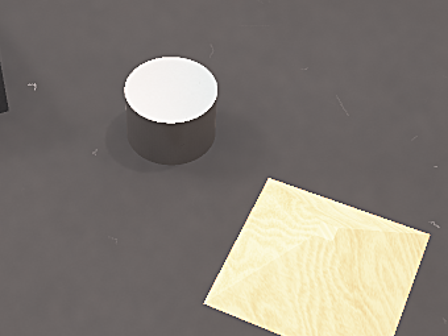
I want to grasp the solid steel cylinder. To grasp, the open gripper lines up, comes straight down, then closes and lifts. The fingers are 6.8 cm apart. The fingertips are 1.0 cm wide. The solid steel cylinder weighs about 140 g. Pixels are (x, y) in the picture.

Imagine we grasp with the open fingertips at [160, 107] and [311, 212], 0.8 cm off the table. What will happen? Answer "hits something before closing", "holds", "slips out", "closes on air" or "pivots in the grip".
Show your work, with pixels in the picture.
Way in: a finger hits the solid steel cylinder at [147, 85].
Answer: hits something before closing
